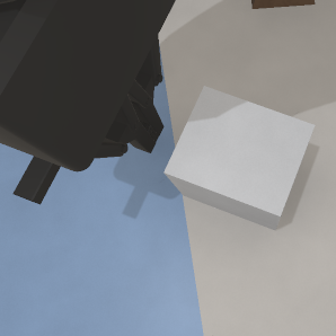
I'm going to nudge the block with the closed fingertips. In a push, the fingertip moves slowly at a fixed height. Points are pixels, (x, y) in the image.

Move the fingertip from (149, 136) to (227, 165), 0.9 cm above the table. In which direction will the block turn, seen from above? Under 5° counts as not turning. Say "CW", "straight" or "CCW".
straight
